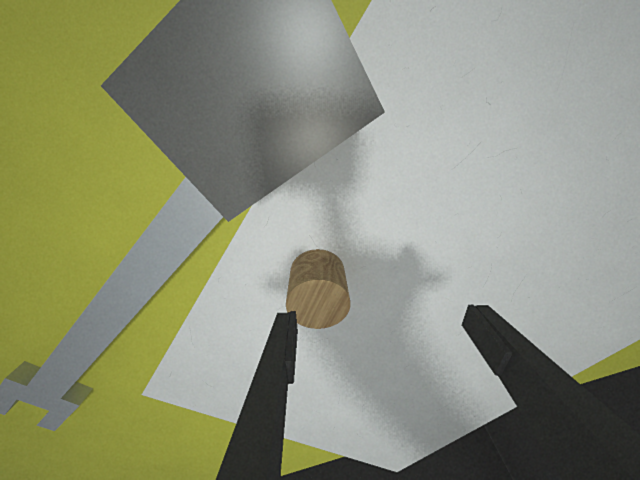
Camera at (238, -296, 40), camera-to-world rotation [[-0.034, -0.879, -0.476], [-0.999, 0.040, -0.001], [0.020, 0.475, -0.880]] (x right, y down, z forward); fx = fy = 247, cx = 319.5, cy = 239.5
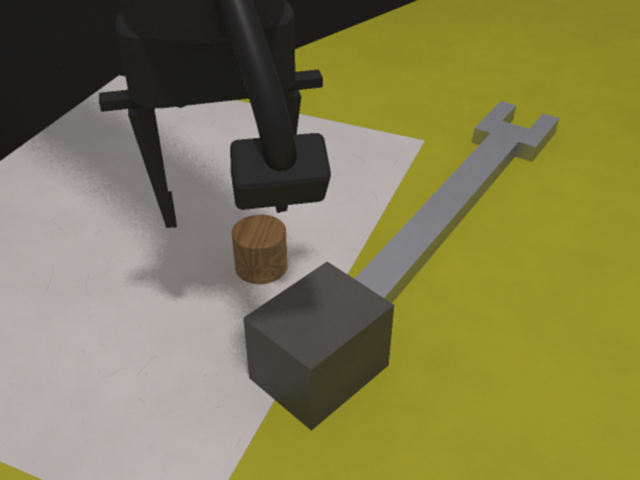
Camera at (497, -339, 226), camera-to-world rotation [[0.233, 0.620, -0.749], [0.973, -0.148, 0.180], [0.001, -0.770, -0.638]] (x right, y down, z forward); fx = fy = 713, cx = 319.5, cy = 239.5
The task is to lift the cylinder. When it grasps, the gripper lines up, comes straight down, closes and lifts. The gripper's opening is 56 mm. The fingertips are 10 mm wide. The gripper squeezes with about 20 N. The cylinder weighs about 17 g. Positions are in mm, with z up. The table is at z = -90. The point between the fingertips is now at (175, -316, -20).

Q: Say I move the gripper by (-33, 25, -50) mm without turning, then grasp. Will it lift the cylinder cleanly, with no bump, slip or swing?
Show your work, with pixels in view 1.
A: Open fingertips: (263, 297) and (359, 293)
Their height above the table: 19 mm
Way in: clear.
The fingers overlap it by 11 mm from their tips.
Width at the pads: 34 mm
Once gripped, the pads press on it head-on.
Weight: about 17 g
Center of mass: (317, 287), 2 mm horizontally from the middle of where it's gripped
The pads can hold that.
Answer: Yes.

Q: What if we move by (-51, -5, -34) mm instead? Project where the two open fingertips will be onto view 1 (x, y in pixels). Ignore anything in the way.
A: (317, 339) and (418, 335)

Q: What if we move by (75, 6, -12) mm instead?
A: (250, 49) and (488, 41)

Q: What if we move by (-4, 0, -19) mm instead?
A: (300, 292) and (437, 287)

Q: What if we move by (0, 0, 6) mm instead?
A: (295, 335) and (474, 329)

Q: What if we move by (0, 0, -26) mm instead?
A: (300, 274) and (431, 269)

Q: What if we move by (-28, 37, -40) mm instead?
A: (236, 304) and (341, 300)

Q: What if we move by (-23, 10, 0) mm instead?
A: (275, 364) and (422, 358)

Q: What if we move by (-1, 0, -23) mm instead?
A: (300, 279) and (434, 274)
